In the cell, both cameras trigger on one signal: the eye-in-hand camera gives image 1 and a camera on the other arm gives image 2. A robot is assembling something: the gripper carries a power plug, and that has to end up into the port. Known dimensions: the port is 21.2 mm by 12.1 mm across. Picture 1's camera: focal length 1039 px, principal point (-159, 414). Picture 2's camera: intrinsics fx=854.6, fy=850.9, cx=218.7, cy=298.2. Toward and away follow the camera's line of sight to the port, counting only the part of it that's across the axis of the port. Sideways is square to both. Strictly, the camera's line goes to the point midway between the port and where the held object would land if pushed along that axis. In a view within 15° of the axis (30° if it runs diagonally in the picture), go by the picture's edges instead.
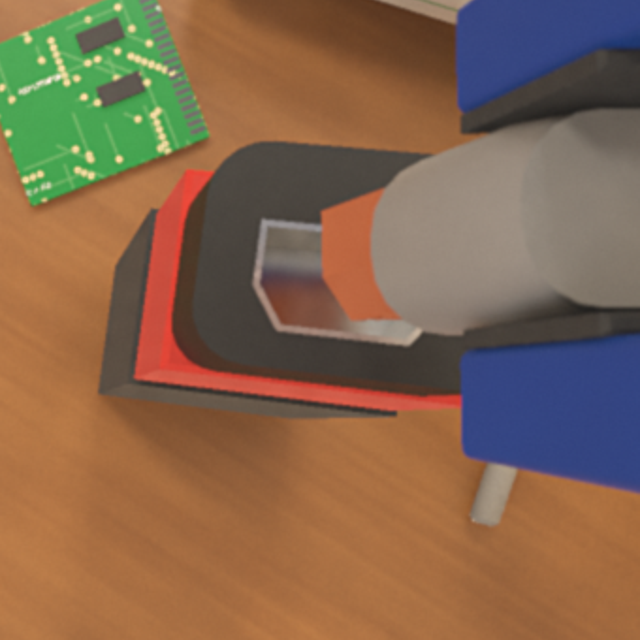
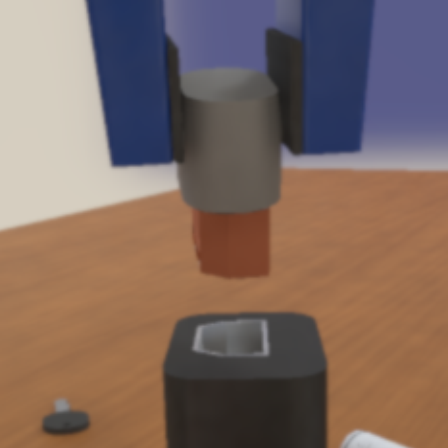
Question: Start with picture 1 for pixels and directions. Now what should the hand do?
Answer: Tilt the power plug's tail end 6° toward the top of the picture and 12° nearer to the camera, pivoting on its tip. Twist it 9° clockwise, as seen from its tail end. Shift the power plug 0.9 mm toward the top of the picture and 1.4 mm nearer to the camera. Then push it straight in.
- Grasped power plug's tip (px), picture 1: (413, 265)
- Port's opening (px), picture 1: (349, 283)
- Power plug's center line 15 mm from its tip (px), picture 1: (512, 242)
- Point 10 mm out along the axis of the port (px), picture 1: (377, 271)
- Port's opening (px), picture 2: (231, 337)
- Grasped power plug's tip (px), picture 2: (228, 254)
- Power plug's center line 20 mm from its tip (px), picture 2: (227, 150)
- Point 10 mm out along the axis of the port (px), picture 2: (229, 286)
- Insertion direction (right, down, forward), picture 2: [0.03, 0.97, 0.24]
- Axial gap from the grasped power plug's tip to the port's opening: 16.5 mm
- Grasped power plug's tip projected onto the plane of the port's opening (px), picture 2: (230, 339)
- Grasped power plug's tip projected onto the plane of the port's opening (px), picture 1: (363, 285)

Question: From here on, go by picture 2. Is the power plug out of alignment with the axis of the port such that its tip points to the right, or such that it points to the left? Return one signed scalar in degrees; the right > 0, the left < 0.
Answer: -1

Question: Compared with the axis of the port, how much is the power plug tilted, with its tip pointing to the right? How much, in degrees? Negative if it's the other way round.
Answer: -1
